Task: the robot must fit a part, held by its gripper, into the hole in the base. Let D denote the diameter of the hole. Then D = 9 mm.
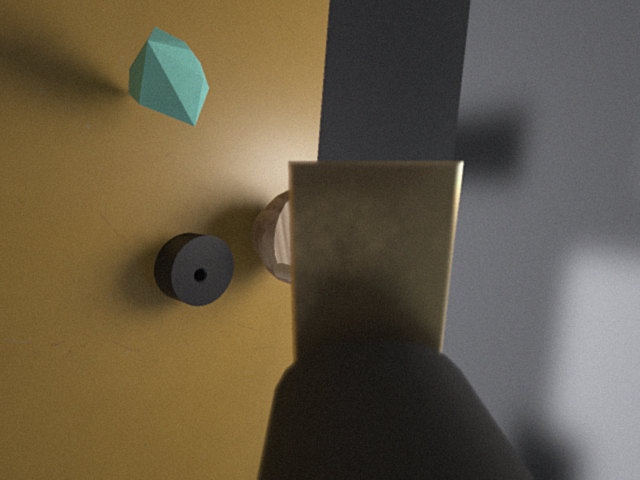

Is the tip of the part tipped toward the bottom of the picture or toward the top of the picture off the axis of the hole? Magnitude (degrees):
2.5° up
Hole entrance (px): (200, 275)
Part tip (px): (276, 268)
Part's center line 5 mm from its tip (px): (282, 270)
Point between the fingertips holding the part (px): (333, 281)
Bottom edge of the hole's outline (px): (198, 281)
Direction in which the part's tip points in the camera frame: [-0.80, -0.15, 0.58]
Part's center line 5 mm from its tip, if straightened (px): (282, 269)
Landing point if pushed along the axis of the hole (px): (204, 253)
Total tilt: 2.6°
